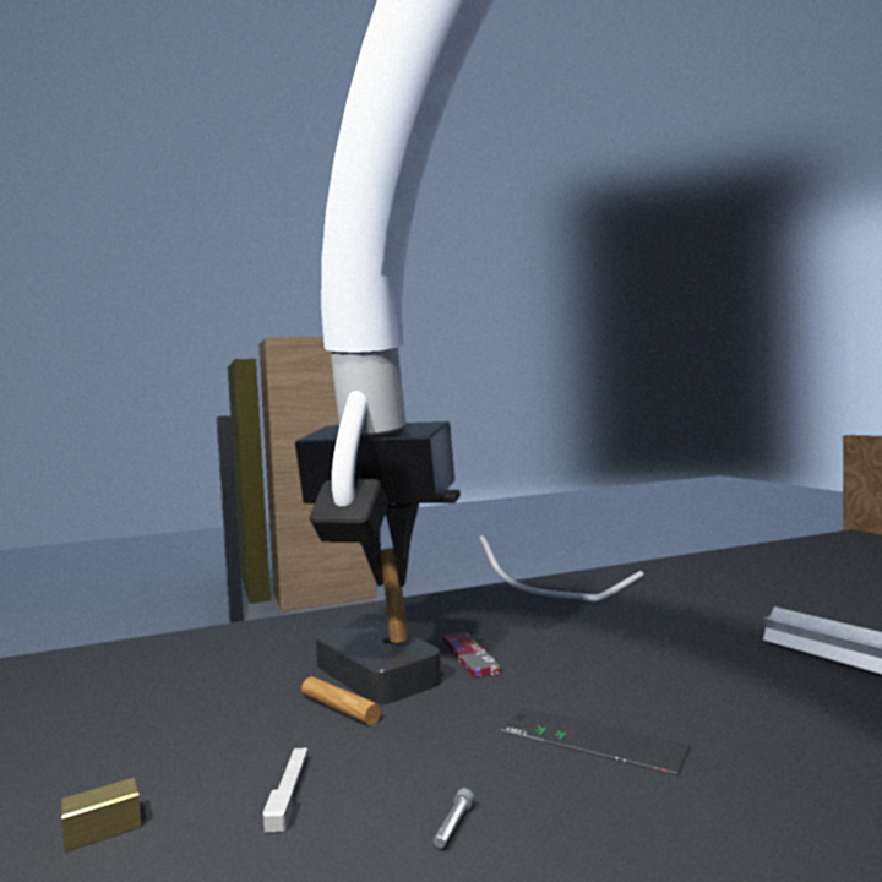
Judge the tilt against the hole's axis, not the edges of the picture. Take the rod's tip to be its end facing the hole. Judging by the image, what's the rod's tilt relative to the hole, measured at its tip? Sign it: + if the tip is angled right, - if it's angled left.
3°
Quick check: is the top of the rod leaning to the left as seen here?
Yes.
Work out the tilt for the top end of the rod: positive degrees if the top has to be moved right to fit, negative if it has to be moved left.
+3°
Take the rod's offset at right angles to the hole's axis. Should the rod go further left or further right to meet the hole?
left
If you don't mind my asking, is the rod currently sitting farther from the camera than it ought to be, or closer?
closer
